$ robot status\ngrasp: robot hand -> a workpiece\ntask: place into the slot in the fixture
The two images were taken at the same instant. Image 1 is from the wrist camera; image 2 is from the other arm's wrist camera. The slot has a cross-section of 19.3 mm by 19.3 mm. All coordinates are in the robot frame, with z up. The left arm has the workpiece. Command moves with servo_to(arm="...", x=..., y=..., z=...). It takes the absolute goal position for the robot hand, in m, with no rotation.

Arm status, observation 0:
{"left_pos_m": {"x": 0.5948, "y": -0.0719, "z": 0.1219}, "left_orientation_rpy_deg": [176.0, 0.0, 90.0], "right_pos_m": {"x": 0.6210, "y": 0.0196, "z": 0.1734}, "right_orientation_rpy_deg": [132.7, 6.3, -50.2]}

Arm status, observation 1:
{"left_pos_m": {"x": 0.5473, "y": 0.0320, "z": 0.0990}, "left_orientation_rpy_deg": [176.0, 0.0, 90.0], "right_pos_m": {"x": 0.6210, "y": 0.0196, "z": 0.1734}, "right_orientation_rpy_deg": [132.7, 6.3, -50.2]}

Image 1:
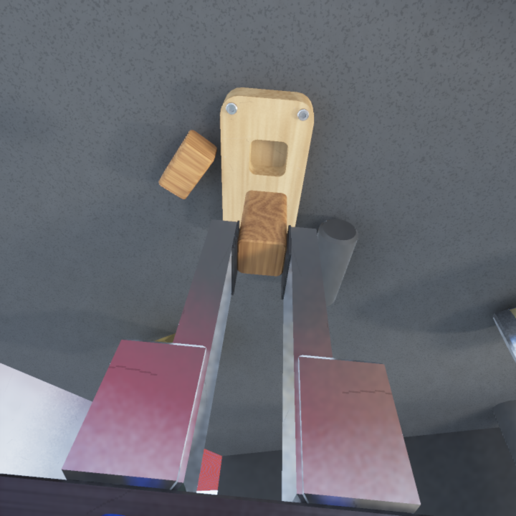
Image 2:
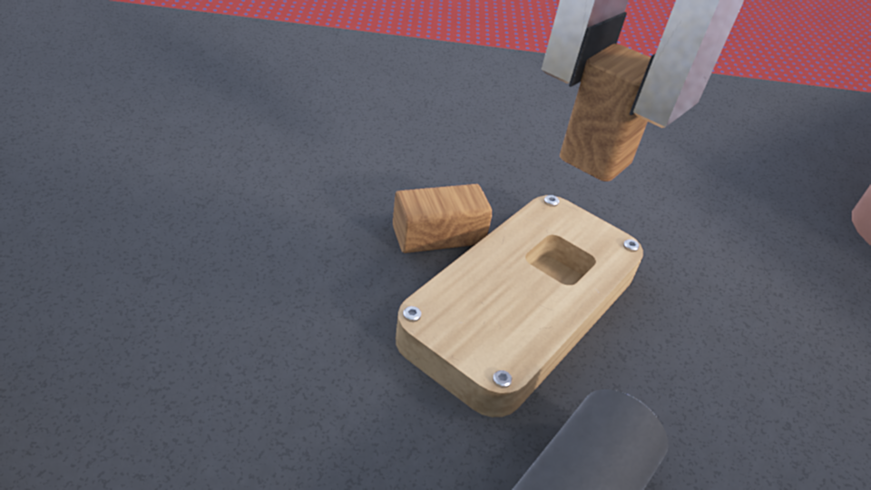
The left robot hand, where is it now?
{"x": 0.5473, "y": 0.0320, "z": 0.0990}

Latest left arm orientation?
[176.0, 0.0, 90.0]

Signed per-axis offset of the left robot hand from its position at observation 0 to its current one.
{"x": -0.0475, "y": 0.1039, "z": -0.0229}

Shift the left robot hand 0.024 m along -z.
servo_to(arm="left", x=0.5473, y=0.0320, z=0.0750)

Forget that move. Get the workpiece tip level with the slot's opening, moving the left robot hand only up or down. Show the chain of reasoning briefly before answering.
Now at {"x": 0.5473, "y": 0.0320, "z": 0.0990}
Move by {"x": 0.0000, "y": 0.0000, "z": -0.0412}
x: 0.5473 + 0.0000 = 0.5473
y: 0.0320 + 0.0000 = 0.0320
z: 0.0990 - 0.0412 = 0.0578
Answer: servo_to(arm="left", x=0.5473, y=0.0320, z=0.0578)
